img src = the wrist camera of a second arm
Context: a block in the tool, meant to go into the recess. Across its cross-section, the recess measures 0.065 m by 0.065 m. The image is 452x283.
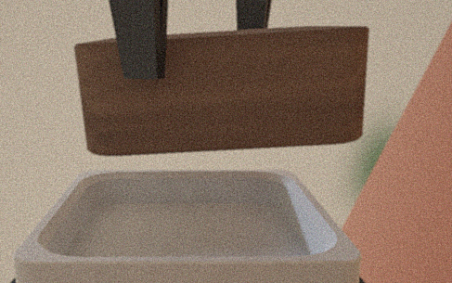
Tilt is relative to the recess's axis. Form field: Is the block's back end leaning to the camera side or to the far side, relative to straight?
The back end leans 2° to the camera side.

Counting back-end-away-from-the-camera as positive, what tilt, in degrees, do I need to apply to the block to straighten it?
2 degrees

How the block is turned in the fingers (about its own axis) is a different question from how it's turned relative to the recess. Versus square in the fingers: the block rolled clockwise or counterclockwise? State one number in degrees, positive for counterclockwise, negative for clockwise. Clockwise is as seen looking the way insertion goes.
23

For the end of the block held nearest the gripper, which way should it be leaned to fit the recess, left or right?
right

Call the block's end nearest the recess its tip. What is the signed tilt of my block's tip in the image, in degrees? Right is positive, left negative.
3°

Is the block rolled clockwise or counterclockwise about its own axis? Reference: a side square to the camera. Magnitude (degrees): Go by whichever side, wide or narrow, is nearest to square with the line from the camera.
counterclockwise, 3°

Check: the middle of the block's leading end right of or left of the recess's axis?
right

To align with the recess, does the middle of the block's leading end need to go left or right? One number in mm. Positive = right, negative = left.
-8

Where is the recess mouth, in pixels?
(186, 203)

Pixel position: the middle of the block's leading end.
(217, 122)

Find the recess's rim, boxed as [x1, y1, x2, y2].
[34, 172, 340, 252]

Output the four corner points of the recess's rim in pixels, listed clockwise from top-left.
(92, 173), (281, 172), (340, 252), (34, 252)

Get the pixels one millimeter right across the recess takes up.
3.6

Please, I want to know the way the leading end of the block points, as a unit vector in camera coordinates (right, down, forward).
[0.06, 0.95, 0.32]

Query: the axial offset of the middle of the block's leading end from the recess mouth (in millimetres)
23 mm

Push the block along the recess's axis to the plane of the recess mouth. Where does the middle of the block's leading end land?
(216, 204)
